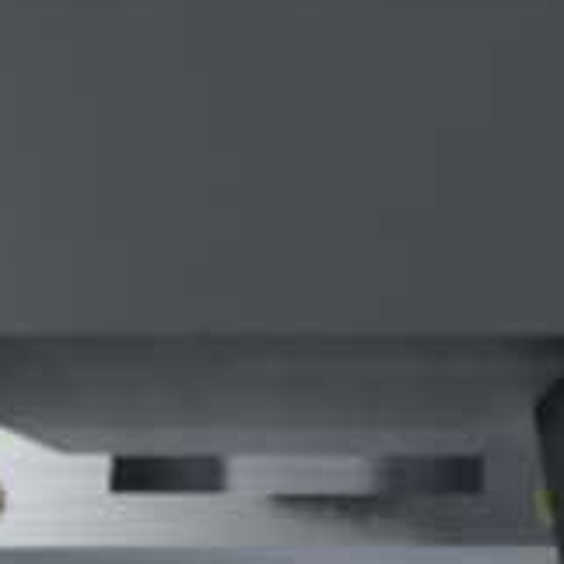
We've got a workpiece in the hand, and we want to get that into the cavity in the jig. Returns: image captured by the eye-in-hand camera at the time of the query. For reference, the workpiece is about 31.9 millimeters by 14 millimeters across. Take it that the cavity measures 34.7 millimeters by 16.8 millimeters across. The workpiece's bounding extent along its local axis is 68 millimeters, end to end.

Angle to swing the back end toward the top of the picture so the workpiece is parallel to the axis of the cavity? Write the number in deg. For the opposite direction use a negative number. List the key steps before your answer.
Bottom at [272, 359]
50 mm back along its center line: [231, 240]
If it were straight, that would be at [229, 243]
The difference has a component of 2.9 px toward the top of the picture
At about 20.09 px/mm, that's 2.9 / 20.09 = 0.1 mm
Its back end leans asin(0.1 / 50) = 0° that way
=> 0

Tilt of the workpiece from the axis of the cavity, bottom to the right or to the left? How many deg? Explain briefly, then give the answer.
Bottom at [272, 359]
50 mm back along its center line: [231, 240]
If it were straight, that would be at [229, 243]
The difference has a component of 2.2 px to the right
At about 19.51 px/mm, that's 2.2 / 19.51 = 0.1 mm
Its back end leans asin(0.1 / 50) = 0° that way
=> 0°
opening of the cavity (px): [297, 395]
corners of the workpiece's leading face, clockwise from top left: [77, 267], [470, 267], [476, 455], [63, 455]

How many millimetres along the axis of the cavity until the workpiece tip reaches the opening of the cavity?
Hard to tell from nearly end-on: about 26 to 43 mm. A side view would settle it.
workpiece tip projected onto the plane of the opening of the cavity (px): [285, 394]
